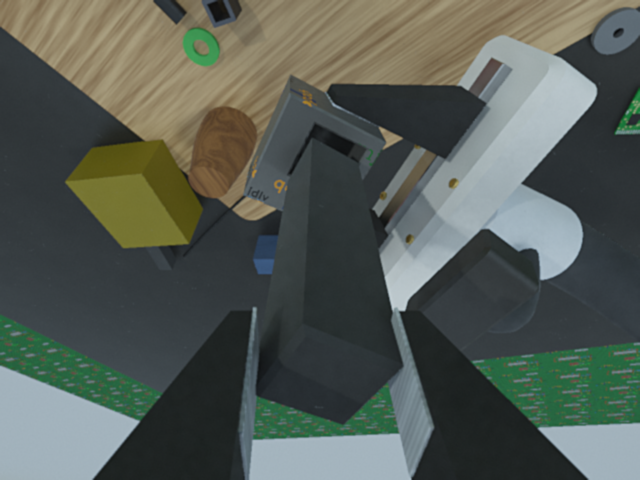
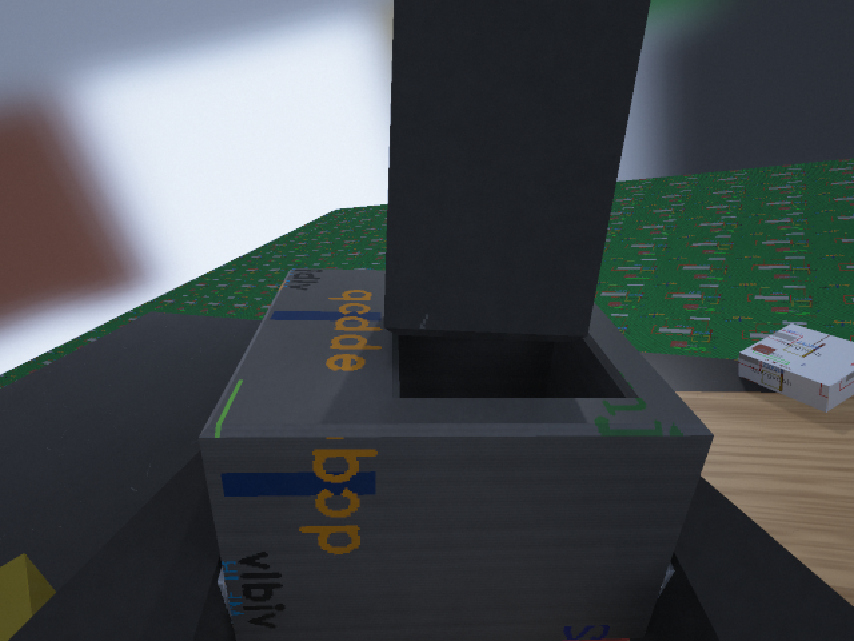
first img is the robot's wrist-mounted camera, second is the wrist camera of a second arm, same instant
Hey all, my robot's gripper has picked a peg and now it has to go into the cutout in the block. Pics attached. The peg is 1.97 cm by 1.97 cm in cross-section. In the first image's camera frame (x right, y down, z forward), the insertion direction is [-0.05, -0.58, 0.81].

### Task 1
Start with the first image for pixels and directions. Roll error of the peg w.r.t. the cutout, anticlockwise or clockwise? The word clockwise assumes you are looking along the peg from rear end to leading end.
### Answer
Clockwise
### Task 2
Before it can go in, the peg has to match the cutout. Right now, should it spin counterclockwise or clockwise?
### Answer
counterclockwise
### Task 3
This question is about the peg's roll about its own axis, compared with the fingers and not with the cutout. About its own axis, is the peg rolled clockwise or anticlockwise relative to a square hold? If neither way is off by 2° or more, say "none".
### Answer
Clockwise
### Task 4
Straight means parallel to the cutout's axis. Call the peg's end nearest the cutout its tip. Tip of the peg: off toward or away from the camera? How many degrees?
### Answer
Away, 3.4°
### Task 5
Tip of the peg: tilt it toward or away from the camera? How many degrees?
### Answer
Toward, 3.4°
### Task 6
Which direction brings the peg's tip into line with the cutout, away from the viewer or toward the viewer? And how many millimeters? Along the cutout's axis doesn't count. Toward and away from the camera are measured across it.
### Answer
Toward, 2 mm
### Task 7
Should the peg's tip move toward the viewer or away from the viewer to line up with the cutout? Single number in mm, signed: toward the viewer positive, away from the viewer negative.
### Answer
2
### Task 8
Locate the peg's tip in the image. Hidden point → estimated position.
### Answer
[322, 171]
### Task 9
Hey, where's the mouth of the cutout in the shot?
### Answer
[327, 162]
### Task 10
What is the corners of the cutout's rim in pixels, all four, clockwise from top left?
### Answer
[314, 123], [367, 150], [338, 196], [288, 174]
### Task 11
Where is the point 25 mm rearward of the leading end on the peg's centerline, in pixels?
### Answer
[323, 200]
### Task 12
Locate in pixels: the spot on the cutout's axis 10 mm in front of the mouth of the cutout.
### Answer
[329, 173]
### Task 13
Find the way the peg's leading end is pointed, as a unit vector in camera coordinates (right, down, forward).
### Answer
[0.00, -0.54, 0.84]
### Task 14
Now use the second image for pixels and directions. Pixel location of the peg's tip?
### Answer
[473, 308]
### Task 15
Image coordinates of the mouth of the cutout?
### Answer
[495, 339]
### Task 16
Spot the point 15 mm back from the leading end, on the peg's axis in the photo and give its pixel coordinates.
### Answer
[486, 173]
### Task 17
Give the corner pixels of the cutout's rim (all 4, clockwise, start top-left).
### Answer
[397, 300], [561, 302], [629, 393], [399, 393]
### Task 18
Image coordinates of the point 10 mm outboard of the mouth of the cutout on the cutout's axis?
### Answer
[504, 257]
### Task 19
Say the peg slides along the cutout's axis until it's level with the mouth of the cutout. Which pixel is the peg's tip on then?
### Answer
[471, 335]
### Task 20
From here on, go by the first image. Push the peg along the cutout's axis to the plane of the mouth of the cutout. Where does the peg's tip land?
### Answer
[321, 167]
